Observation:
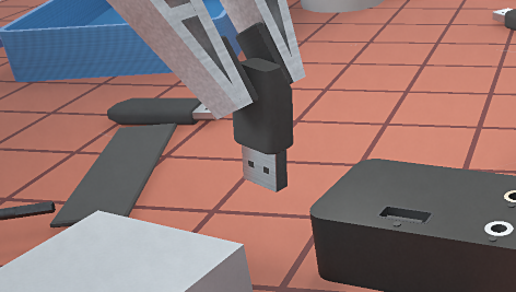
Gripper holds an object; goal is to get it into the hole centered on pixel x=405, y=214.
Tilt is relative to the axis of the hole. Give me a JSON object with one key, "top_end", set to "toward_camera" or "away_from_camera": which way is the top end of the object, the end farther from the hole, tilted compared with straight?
{"top_end": "toward_camera"}
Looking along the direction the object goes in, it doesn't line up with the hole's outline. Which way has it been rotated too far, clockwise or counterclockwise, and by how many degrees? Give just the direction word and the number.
clockwise 11
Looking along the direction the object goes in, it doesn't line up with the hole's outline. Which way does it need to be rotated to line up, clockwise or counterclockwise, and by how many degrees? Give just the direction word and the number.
counterclockwise 11
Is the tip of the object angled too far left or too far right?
Too far left
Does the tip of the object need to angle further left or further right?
Further right
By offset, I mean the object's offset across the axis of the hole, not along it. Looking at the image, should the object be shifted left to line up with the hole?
No
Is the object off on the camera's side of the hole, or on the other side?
the other side
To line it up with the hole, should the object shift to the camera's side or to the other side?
the camera's side
